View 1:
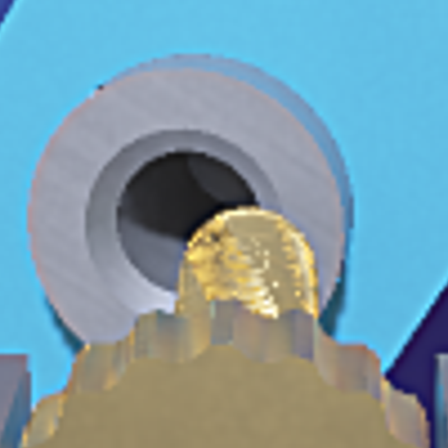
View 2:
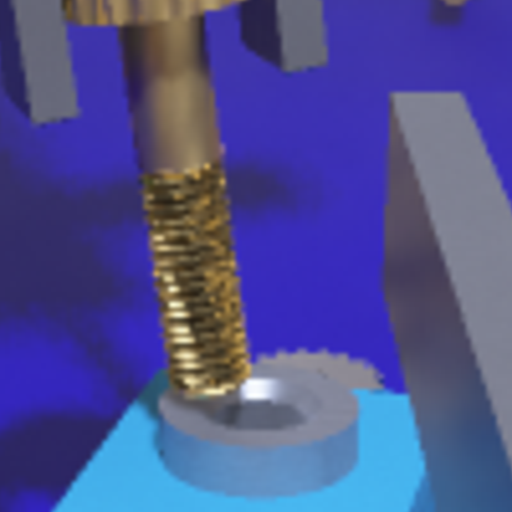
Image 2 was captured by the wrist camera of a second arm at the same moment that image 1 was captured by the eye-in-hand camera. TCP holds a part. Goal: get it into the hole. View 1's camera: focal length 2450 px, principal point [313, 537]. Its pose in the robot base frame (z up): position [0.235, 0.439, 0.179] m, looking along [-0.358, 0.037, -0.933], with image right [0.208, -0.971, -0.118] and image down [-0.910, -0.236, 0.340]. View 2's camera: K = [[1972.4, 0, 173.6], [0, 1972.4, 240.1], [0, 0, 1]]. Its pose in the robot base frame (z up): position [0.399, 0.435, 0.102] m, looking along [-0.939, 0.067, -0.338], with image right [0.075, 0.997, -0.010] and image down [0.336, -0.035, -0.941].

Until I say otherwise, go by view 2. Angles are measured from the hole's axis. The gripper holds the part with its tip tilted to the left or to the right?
The tip is tilted to the right.

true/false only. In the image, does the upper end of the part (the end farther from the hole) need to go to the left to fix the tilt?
false
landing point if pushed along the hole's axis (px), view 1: [254, 264]
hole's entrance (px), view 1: [184, 229]
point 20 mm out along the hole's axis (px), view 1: [133, 297]
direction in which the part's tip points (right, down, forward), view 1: [0.00, -0.38, 0.92]

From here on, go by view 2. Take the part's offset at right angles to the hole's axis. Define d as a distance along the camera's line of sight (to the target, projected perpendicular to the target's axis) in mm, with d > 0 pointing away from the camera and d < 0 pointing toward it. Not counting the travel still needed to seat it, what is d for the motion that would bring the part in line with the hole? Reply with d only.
-0.7

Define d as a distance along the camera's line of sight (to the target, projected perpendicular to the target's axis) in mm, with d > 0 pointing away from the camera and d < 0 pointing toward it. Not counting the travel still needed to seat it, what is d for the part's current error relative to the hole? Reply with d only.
0.7
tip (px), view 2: [210, 380]
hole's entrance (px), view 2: [259, 403]
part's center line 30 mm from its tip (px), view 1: [237, 411]
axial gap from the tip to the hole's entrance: 2.6 mm
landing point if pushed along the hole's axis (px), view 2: [211, 401]
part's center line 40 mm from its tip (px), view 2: [164, 50]
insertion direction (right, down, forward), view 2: [0.01, 0.94, 0.34]

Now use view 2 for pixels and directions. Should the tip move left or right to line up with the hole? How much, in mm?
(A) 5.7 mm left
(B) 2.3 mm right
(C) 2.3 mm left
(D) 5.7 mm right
D

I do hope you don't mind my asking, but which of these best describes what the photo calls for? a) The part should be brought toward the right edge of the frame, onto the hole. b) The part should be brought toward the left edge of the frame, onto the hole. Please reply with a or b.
a
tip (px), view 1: [249, 272]

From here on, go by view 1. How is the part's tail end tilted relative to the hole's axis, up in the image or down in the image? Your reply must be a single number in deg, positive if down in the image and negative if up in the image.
2.4

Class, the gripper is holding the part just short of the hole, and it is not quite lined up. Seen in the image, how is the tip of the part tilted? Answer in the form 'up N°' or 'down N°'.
up 2.4°
